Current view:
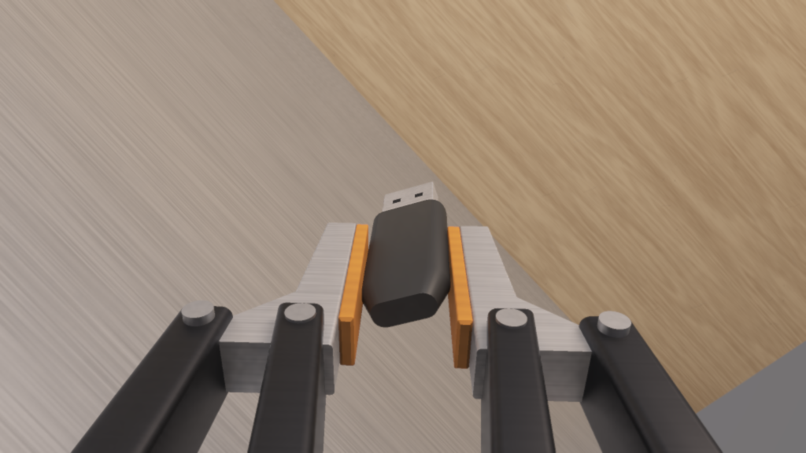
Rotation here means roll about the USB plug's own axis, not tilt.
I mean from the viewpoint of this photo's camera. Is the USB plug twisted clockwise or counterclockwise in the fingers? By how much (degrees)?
Counterclockwise, 18.9 degrees
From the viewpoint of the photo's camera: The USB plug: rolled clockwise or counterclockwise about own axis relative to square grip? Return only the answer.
Counterclockwise
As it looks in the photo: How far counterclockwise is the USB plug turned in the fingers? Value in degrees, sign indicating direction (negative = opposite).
+18.9
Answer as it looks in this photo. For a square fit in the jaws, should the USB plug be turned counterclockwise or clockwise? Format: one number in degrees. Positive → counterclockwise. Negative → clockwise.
-18.9
